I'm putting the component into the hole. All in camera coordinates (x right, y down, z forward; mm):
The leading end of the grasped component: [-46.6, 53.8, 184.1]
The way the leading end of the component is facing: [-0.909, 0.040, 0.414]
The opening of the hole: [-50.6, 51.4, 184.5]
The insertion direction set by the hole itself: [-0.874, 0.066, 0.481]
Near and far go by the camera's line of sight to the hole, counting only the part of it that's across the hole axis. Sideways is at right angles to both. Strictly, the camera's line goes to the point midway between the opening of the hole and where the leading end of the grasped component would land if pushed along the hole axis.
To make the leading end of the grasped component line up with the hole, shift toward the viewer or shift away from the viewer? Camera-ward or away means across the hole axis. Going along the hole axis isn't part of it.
Toward

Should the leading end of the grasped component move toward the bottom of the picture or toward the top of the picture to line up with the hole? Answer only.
Up

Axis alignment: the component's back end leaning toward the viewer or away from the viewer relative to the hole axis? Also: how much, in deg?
5 degrees away
